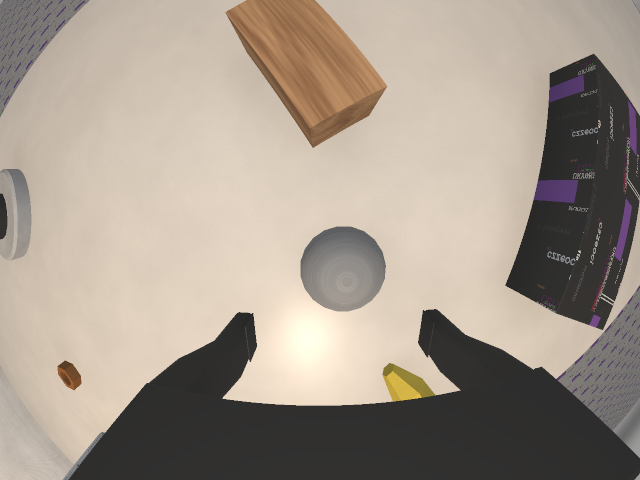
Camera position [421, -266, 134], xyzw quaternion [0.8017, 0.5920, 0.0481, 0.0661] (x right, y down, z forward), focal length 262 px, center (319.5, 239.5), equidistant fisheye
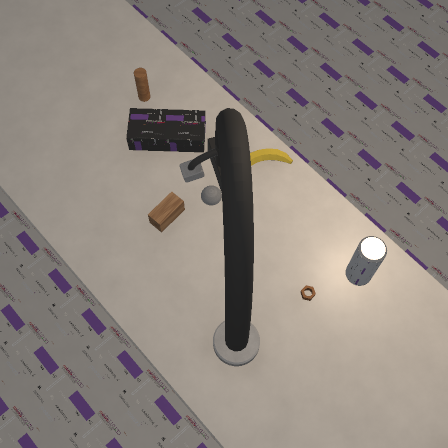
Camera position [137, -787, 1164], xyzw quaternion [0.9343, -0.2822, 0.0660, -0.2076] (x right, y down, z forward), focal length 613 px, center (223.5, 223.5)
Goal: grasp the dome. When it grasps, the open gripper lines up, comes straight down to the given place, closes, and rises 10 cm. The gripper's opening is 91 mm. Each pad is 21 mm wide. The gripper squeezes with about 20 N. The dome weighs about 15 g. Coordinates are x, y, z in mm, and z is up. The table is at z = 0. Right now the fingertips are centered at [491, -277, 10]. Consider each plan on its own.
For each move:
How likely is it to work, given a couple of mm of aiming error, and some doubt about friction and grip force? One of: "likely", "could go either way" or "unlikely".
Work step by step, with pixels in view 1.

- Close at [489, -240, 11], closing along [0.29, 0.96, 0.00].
Open fingertips: [320, 311] and [477, 302]
Their height above the table: 11 mm
Way in: a finger hits the dome at [319, 296].
Answer: unlikely

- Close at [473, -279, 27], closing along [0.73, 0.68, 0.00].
Open fingertips: [238, 269] and [406, 355]
Their height above the table: 27 mm
Way in: clear.
Between the pads: nothing. They close 6 mm short of it.
Answer: unlikely
